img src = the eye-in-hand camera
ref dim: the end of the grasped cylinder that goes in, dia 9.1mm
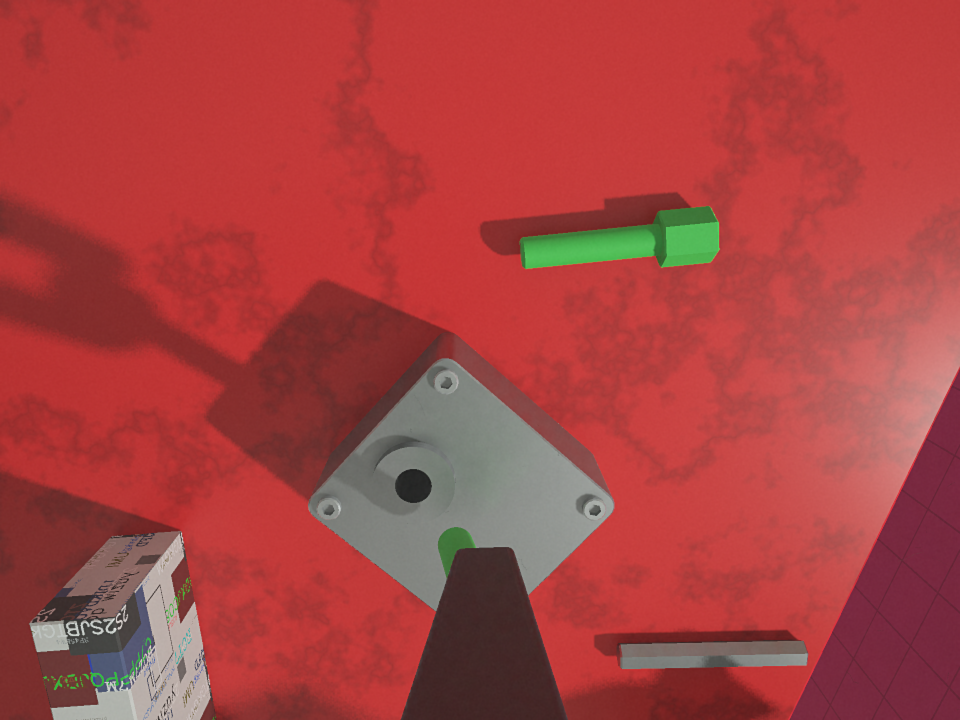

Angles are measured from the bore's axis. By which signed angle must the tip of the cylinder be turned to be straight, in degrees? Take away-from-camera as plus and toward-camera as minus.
-10°
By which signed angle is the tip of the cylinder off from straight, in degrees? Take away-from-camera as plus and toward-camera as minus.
+10°
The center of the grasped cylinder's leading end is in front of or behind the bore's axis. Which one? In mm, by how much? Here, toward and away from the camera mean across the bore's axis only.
9.5 mm behind
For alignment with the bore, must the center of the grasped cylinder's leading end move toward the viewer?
yes
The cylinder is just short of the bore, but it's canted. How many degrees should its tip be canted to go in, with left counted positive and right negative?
-6°
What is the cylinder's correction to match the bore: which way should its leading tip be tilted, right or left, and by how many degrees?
Right, 6 degrees
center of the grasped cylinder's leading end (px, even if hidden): (455, 543)
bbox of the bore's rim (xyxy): [394, 468, 431, 503]
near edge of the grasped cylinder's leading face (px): (456, 529)
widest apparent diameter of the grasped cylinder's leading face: 30 px
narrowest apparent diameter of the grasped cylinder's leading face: 28 px
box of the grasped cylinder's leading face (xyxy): [440, 529, 469, 557]
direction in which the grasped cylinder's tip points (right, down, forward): [-0.15, -0.08, 0.99]
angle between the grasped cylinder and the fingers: 13 deg
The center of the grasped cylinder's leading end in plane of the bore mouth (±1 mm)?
no
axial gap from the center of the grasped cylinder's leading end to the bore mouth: 12.2 mm
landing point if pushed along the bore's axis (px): (455, 521)
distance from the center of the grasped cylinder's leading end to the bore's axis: 15.4 mm
